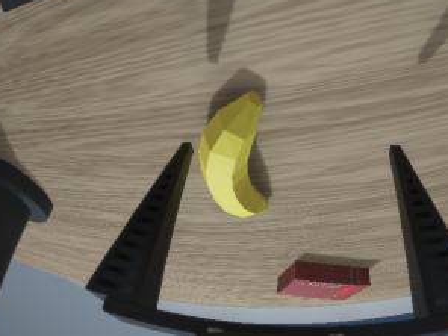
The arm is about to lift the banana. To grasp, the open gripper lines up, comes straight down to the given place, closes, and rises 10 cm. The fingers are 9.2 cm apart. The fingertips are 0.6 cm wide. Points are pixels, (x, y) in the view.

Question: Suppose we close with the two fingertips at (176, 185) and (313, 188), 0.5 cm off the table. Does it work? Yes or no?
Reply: Yes
